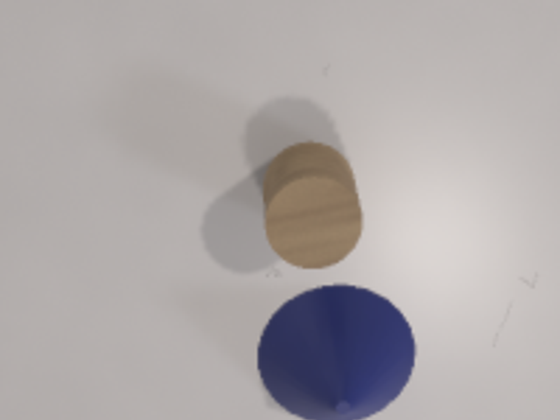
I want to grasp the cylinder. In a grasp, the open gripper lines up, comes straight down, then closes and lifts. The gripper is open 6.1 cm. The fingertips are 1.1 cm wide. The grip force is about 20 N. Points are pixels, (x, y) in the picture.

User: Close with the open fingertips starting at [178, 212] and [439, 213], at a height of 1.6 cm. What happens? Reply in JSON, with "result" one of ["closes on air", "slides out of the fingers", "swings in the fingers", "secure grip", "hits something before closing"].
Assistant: {"result": "secure grip"}
